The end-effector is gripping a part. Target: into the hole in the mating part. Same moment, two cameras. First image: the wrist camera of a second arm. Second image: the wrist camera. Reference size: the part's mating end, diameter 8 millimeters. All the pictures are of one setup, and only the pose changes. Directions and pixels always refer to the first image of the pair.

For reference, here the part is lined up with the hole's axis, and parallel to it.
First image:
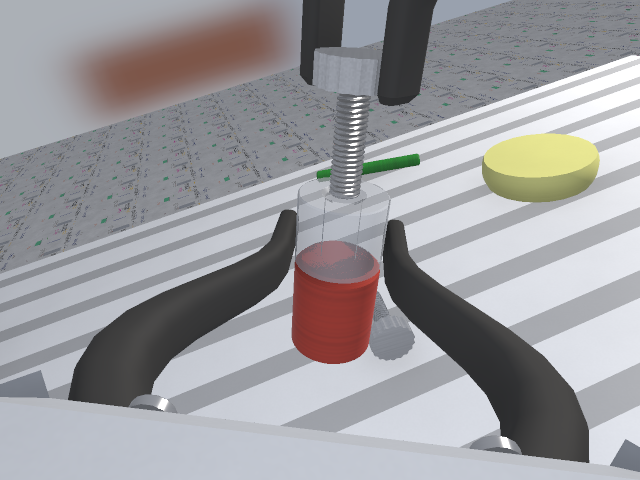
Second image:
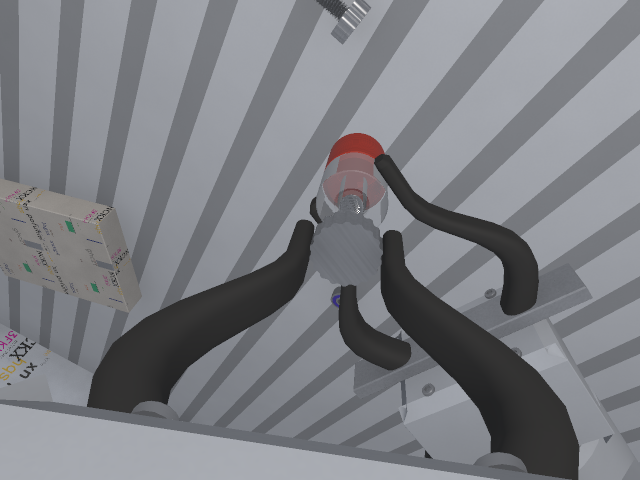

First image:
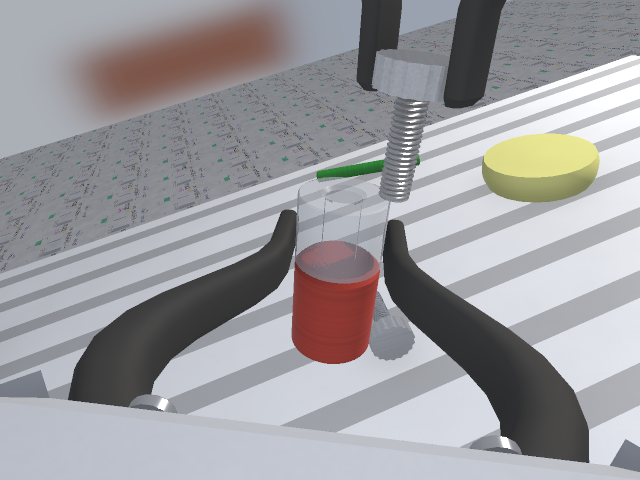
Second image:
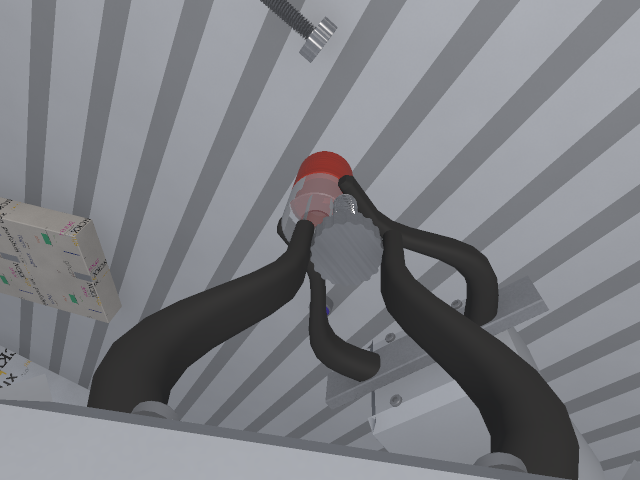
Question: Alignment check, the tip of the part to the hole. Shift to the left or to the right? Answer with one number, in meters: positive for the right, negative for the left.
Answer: -0.0124

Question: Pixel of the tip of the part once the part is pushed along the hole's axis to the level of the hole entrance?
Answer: (393, 197)
